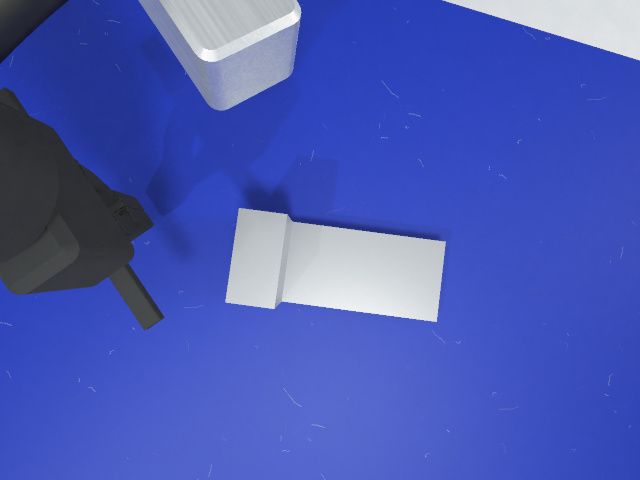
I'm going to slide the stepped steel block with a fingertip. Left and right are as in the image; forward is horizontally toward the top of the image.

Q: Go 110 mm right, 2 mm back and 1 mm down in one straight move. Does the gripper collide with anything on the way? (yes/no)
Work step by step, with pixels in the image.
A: Path of the gripper's tip: [132, 219] to [312, 222]
Height above the table: 22 mm to 21 mm
After 55 mm, a finger hits the stepped steel block at [236, 228].
Answer: yes
